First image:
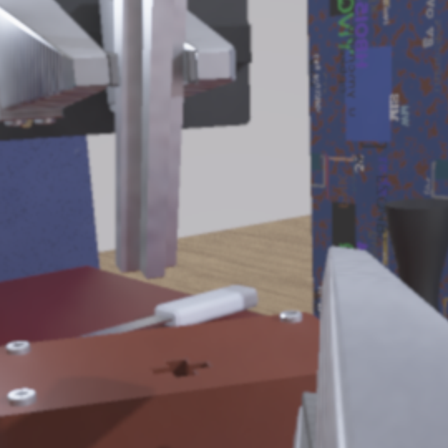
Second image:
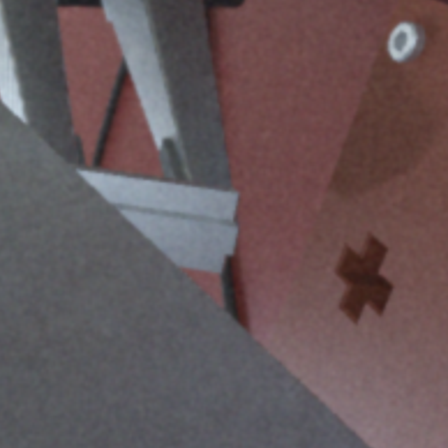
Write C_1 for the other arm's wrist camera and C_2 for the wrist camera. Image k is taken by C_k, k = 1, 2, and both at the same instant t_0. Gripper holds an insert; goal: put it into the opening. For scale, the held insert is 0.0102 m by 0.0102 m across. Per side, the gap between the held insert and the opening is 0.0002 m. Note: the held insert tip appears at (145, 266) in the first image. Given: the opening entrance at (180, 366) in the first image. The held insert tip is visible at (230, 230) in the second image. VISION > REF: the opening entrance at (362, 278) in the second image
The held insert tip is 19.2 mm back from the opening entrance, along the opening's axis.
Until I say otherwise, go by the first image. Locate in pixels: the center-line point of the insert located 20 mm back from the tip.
(148, 156)
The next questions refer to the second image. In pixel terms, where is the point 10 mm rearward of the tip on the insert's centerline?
(146, 217)
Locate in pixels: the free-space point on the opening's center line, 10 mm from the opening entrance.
(288, 271)
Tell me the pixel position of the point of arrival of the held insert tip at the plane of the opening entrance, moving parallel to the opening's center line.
(376, 244)
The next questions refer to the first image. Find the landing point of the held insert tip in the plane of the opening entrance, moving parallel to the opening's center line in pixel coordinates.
(154, 370)
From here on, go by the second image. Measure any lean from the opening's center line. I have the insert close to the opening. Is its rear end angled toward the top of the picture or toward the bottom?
Top
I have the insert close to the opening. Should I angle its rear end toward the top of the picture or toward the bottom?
Bottom
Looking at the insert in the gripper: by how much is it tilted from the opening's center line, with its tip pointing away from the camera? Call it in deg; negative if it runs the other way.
-14.9
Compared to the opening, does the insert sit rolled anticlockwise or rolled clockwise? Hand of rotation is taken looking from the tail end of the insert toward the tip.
Anticlockwise
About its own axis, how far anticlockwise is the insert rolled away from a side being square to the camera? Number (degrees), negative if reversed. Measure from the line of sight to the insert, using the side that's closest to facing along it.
-13.4
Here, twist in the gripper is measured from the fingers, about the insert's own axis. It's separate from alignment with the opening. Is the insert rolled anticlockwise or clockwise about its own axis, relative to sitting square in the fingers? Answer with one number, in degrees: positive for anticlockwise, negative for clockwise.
9.2
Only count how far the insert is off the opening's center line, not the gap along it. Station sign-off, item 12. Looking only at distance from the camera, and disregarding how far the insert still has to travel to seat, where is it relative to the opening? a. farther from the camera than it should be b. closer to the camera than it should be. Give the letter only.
b
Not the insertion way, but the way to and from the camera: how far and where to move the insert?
2 mm farther from the camera
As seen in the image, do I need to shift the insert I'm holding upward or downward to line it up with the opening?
downward
